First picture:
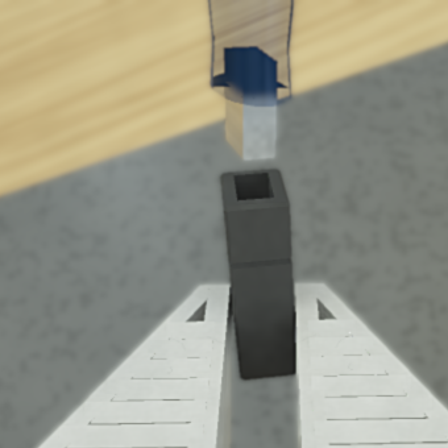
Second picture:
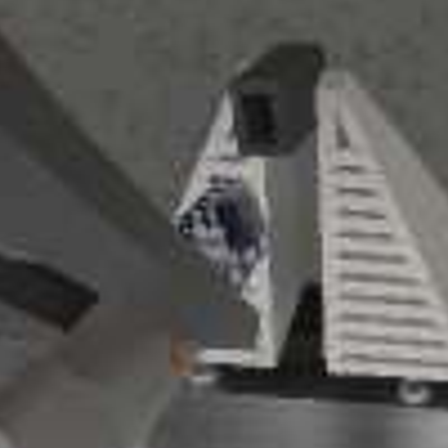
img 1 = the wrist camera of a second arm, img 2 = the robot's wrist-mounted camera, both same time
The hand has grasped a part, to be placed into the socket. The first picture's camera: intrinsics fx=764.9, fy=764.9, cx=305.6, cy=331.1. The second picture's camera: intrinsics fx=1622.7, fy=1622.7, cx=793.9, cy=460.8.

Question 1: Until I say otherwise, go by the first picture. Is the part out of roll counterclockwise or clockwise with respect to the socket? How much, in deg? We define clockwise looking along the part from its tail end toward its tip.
13° counterclockwise

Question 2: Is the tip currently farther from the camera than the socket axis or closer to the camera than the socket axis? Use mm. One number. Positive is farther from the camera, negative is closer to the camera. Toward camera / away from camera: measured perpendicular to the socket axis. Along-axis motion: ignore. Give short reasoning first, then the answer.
The first picture: tip at (249, 149), socket at (253, 186)
The second picture: tip at (248, 208), socket at (259, 120)
Let g be the gap along the axis, d the offset away from the first picture's camera, and s the offset to the right in the first picture
s ≈ -0.1 mm
In the first picture it looks 3.5 mm out along the axis: 0.92 g + 0.4 d = 3.5
In the second picture it looks 9.4 mm out along the axis: 0.4 g - 0.62 d - 0.68 s = 9.4
Solving: g = 8.1 mm, d = -9.8 mm
So: -9.8

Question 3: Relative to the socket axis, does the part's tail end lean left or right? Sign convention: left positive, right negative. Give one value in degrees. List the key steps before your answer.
Tip at (249, 149)
10 mm back along its center line: (249, 39)
If it were straight, that would be at (242, 40)
The difference has a component of 7.6 px right
At about 11.3 px/mm, that's 7.6 / 11.3 = 0.7 mm
Its tail end leans asin(0.7 / 10) = 4° that way, so its tip points left
So: -4

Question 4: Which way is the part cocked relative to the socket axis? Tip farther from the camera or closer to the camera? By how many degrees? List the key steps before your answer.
If it were straight, the part would be seen about 69° from end-on
It's seen about 71° from end-on
Its tail end leans 71 - 69 = 2° farther from the camera, so its tip points closer to the camera
So: 2° closer

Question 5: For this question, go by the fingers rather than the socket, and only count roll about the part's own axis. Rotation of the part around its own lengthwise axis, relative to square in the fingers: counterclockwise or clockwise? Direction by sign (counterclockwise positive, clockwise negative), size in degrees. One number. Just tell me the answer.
+13
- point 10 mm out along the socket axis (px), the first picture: (247, 97)
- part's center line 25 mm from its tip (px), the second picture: (200, 267)
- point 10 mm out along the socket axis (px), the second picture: (236, 140)
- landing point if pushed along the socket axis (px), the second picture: (265, 190)
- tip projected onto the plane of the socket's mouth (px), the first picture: (255, 225)
